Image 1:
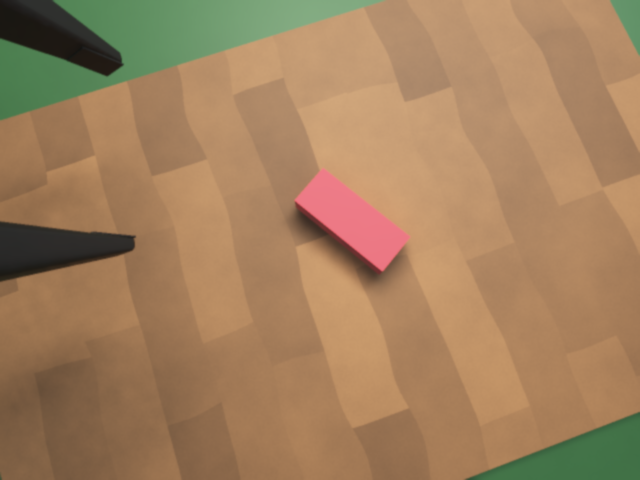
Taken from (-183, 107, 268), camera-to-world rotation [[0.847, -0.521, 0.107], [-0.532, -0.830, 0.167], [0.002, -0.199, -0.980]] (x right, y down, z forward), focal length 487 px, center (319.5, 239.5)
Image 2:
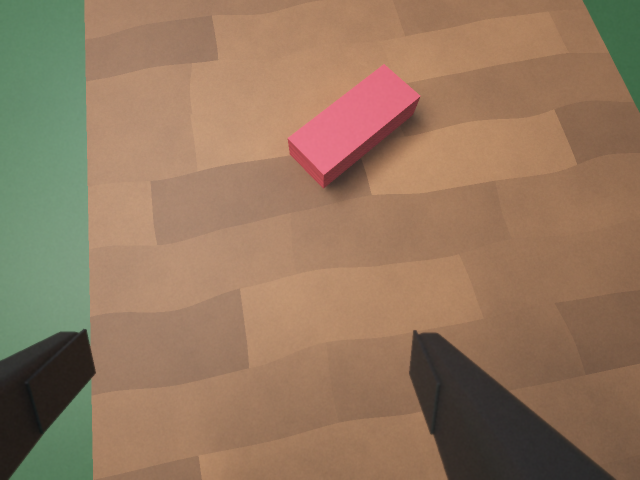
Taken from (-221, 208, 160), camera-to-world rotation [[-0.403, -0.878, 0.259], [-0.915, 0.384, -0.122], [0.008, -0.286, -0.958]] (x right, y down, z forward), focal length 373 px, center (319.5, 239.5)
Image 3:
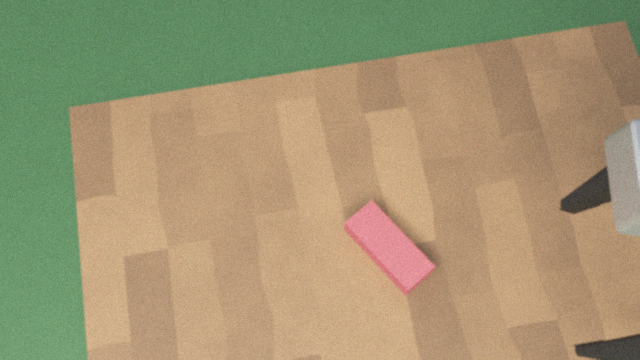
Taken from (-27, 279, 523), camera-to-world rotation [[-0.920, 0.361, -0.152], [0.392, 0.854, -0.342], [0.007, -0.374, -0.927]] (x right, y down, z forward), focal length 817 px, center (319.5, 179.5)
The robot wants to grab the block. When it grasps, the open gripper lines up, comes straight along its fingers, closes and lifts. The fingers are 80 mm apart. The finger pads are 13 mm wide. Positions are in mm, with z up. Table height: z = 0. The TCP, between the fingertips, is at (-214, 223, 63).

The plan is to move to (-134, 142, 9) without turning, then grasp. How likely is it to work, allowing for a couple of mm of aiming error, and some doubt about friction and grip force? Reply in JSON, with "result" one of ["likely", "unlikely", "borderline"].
{"result": "likely"}
